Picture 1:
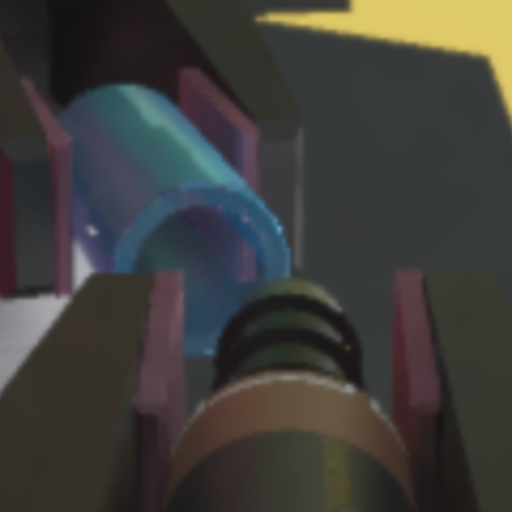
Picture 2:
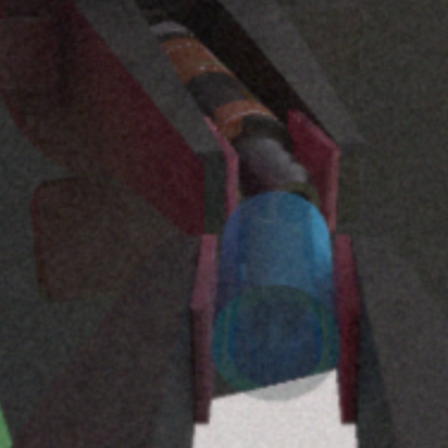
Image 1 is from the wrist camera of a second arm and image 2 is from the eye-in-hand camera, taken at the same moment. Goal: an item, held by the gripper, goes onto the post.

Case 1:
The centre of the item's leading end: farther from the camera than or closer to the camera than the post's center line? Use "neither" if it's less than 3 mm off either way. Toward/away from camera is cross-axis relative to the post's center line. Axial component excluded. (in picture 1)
neither
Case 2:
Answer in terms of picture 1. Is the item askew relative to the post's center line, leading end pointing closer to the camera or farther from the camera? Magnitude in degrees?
Closer, 2°
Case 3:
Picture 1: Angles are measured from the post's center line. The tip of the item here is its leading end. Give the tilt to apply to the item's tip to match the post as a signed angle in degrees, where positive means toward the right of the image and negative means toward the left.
-16°
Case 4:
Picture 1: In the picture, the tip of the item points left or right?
right
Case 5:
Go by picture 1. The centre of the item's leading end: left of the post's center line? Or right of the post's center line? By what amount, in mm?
Left, 7.2 mm
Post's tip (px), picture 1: [288, 331]
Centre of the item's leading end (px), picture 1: [200, 271]
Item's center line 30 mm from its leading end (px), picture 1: [124, 169]
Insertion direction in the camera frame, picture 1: [0.00, 0.45, -0.89]
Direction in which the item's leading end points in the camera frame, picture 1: [0.28, 0.42, -0.86]
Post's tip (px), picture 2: [294, 207]
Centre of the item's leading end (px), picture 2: [276, 241]
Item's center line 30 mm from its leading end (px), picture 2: [275, 332]
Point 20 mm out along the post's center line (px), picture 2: [335, 256]
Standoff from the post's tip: 14.7 mm
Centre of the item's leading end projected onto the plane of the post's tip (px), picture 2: [249, 206]
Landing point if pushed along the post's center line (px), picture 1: [193, 340]
